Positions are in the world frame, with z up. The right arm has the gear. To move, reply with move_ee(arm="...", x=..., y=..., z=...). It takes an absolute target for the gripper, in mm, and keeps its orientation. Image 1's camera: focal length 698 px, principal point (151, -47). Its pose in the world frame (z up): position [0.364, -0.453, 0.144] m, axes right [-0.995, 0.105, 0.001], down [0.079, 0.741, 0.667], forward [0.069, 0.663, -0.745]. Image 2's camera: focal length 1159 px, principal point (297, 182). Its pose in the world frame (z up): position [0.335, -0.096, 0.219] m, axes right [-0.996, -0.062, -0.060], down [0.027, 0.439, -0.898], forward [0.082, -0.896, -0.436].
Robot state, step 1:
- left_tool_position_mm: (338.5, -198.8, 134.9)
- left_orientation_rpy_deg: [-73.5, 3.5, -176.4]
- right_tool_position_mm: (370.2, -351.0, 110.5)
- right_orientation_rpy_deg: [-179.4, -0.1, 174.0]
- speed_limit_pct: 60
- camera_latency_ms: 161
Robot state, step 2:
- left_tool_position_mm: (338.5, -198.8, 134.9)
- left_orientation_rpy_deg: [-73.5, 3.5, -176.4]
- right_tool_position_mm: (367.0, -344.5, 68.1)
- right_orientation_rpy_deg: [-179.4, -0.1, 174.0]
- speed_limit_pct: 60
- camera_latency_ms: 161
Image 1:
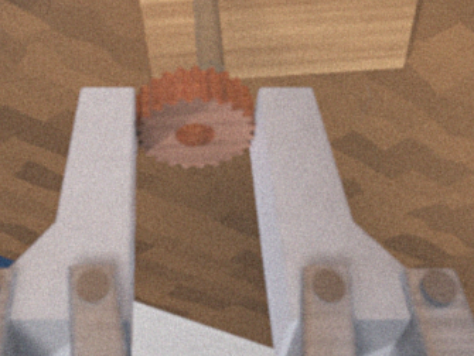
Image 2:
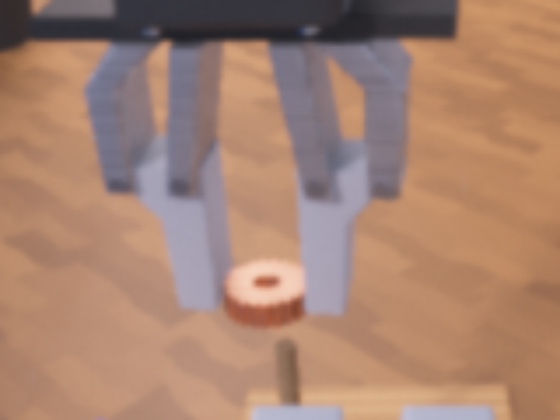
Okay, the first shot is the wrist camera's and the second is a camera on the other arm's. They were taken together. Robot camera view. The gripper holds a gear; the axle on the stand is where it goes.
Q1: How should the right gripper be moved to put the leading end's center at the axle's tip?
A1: move_ee(arm="right", x=363.2, y=-341.8, z=58.3)

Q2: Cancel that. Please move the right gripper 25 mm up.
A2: move_ee(arm="right", x=367.0, y=-344.5, z=93.1)
